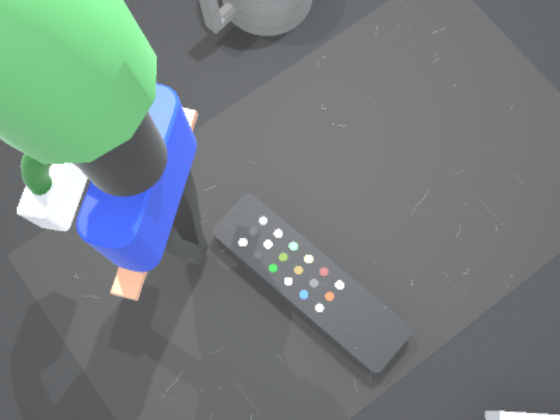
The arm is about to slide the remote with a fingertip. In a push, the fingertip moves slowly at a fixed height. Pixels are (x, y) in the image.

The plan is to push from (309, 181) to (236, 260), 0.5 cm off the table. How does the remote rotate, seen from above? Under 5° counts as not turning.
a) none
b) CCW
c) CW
b
